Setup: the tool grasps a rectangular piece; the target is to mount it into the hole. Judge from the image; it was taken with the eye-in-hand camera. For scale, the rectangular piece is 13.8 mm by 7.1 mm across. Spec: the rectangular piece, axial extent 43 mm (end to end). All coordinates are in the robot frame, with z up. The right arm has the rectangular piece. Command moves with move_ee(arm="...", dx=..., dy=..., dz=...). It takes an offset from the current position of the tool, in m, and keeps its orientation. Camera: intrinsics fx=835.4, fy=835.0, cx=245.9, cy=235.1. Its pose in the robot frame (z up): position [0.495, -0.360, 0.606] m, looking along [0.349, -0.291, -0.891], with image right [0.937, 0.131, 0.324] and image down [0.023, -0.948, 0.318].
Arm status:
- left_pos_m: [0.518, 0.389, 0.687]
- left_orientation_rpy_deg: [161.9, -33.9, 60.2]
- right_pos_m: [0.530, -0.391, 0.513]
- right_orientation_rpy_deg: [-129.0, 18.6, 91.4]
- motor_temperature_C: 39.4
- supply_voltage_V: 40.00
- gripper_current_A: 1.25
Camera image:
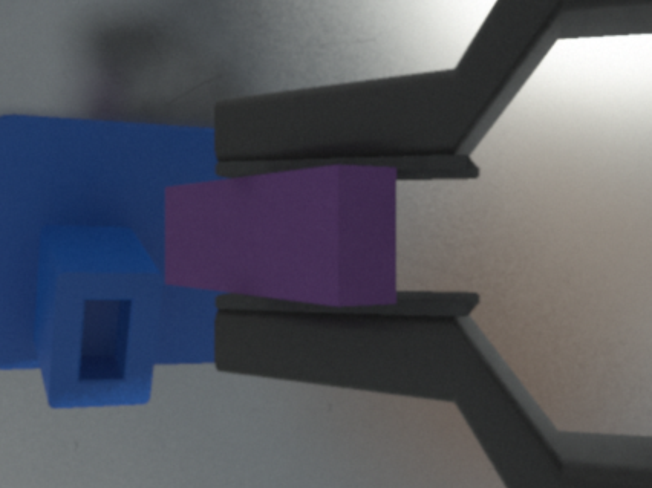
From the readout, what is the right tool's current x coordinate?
0.530

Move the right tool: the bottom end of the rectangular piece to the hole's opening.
move_ee(arm="right", dx=-0.008, dy=-0.022, dz=-0.010)
